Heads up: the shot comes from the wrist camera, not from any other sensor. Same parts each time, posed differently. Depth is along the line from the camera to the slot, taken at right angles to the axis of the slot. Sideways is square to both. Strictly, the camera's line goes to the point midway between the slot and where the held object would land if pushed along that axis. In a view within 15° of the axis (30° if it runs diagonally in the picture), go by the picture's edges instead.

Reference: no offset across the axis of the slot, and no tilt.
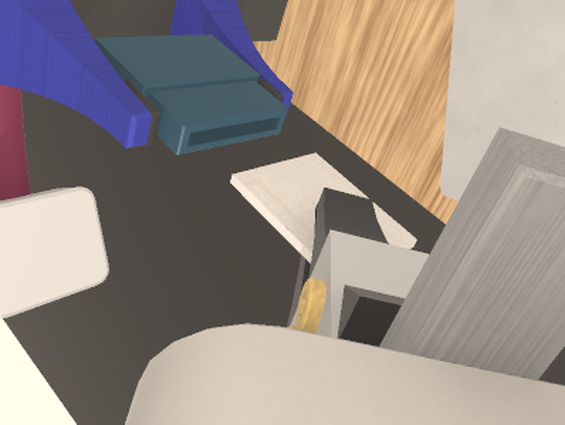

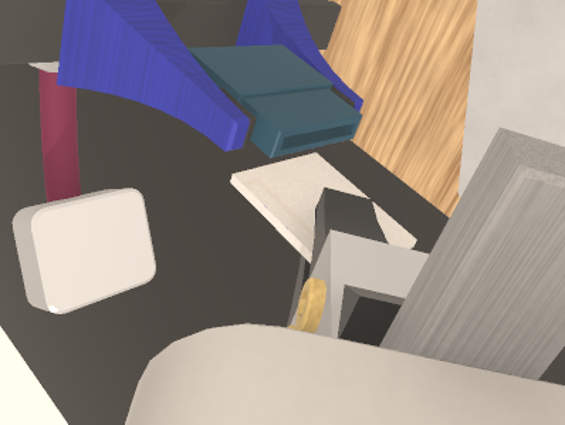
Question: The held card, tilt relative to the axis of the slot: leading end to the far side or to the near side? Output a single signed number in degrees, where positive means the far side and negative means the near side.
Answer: 0
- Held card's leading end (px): (275, 165)
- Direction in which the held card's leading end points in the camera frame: [-0.68, -0.56, 0.48]
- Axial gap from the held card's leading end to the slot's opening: 5 mm

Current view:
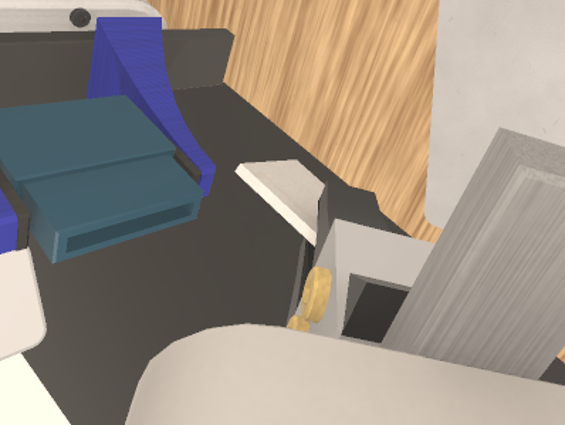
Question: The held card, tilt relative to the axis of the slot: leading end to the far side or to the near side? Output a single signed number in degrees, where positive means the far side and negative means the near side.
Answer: -12
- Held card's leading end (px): (267, 164)
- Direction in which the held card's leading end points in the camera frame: [-0.74, -0.62, 0.28]
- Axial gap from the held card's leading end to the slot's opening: 5 mm

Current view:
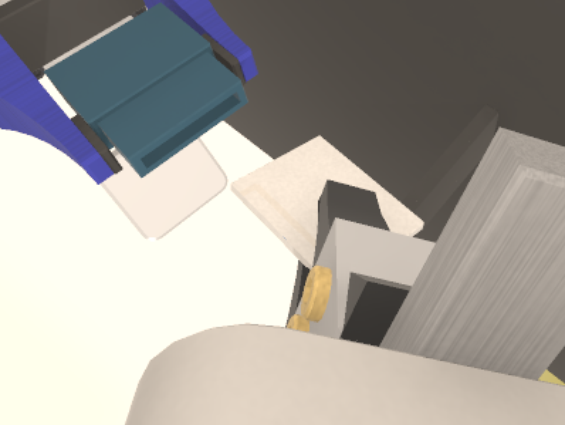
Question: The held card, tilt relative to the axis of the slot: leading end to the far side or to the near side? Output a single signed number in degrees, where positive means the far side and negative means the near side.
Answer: 0
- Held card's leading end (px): (277, 161)
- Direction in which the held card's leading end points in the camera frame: [-0.68, -0.55, 0.48]
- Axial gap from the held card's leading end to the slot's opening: 19 mm

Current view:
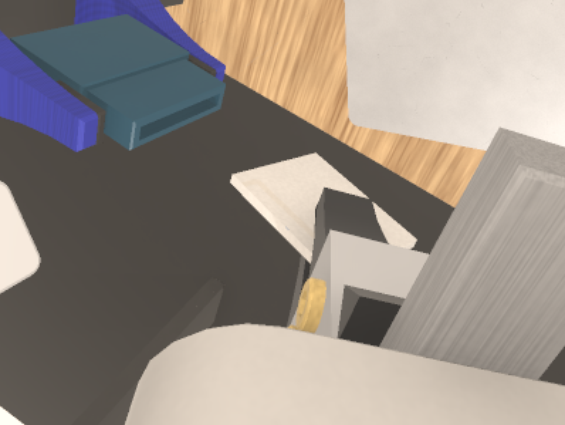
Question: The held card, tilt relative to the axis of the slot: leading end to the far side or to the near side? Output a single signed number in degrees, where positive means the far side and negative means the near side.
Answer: 13
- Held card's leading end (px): (275, 166)
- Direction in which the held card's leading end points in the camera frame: [-0.68, -0.55, 0.48]
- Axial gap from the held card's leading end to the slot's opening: 27 mm

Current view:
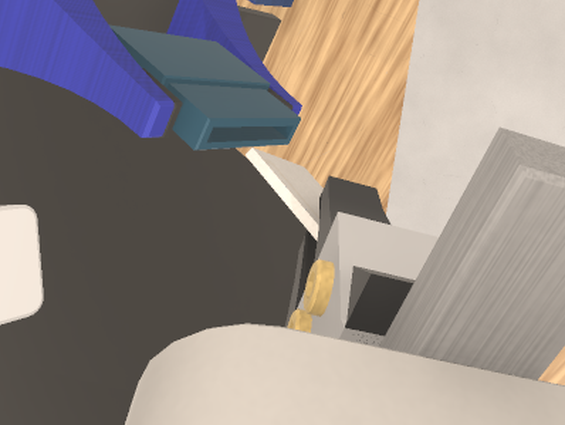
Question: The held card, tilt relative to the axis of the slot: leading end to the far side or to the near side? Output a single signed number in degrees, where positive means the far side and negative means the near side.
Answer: -4
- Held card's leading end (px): (276, 160)
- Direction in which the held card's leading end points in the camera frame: [-0.64, -0.67, 0.39]
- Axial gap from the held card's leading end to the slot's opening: 8 mm

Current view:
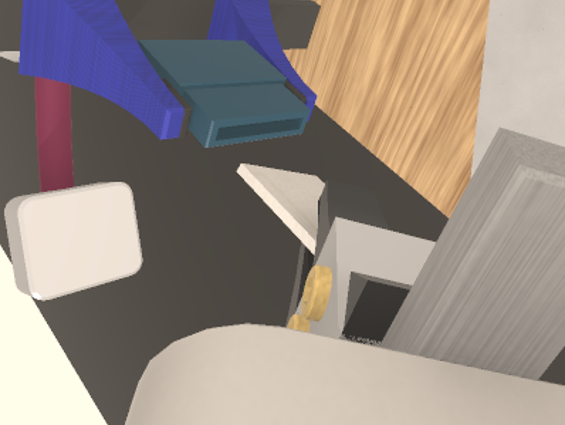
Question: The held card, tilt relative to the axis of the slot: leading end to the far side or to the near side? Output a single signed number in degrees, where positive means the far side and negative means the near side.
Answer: 3
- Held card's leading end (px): (279, 173)
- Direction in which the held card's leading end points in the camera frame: [-0.63, -0.52, 0.58]
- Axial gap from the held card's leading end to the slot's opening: 17 mm

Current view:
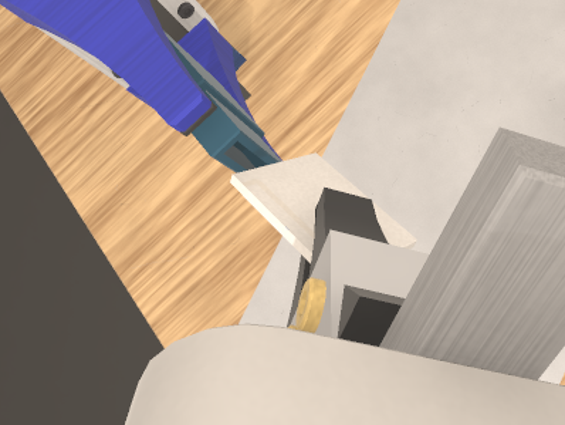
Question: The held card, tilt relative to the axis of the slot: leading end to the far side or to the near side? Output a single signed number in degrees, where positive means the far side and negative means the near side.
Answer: 5
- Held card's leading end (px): (275, 166)
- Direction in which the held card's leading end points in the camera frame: [-0.68, -0.55, 0.48]
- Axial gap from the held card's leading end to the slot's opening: 3 mm
